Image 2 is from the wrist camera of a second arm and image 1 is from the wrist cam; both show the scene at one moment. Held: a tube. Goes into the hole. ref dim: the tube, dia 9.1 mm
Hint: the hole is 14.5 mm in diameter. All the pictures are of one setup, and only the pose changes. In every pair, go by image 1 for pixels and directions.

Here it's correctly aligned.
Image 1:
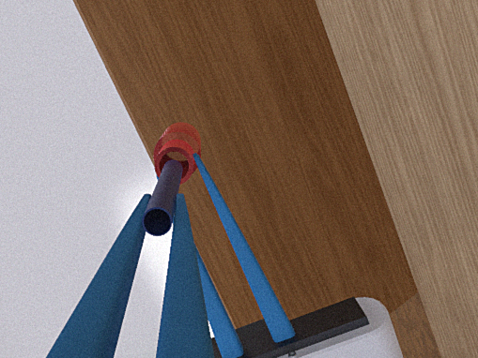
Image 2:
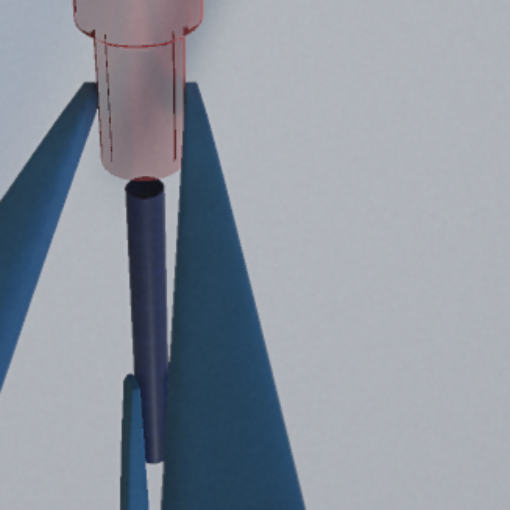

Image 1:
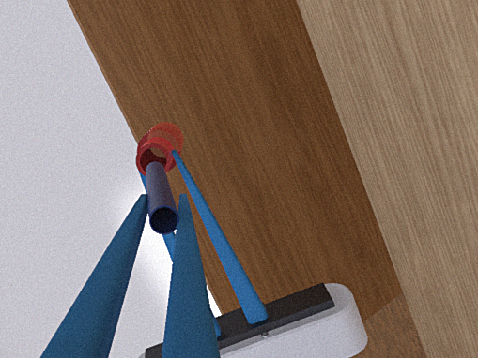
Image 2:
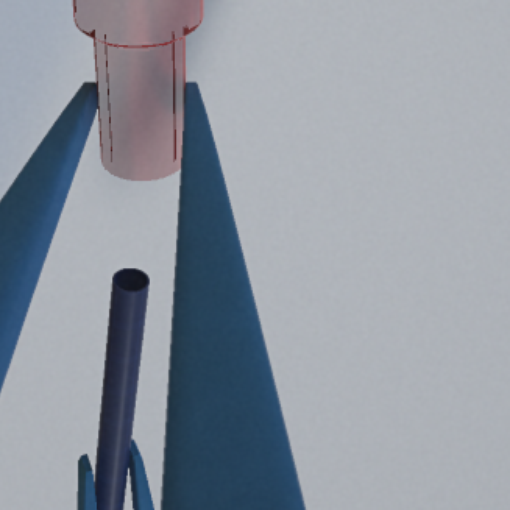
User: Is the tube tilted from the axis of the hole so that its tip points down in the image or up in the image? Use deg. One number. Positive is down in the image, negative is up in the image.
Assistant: 1

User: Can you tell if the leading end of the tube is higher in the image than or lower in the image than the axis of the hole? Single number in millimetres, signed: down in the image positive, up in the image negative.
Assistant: -0.6
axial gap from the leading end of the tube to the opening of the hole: 34.8 mm

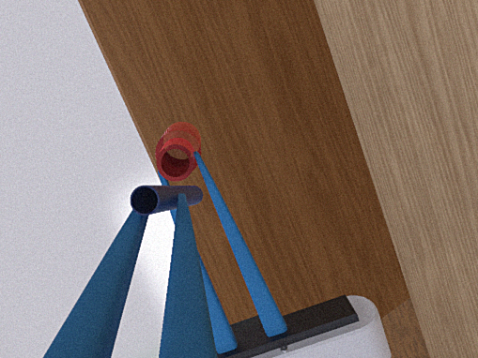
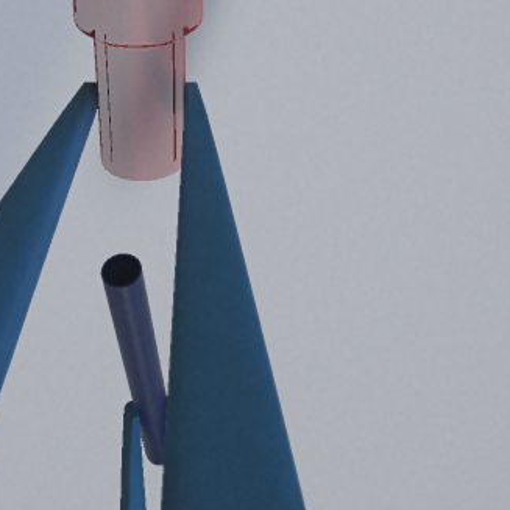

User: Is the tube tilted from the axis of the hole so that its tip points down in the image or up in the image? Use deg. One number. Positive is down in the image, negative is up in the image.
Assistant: 12

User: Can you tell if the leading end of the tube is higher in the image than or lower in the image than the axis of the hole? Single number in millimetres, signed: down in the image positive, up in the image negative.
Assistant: 12.1
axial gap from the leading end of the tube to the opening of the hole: 20.1 mm
